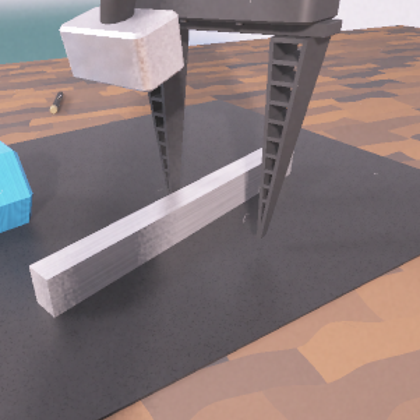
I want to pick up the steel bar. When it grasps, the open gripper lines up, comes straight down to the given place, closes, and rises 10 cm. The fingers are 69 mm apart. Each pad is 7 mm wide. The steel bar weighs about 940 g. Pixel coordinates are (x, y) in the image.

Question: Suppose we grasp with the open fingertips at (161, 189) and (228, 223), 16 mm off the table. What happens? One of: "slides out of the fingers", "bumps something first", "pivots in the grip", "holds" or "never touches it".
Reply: holds
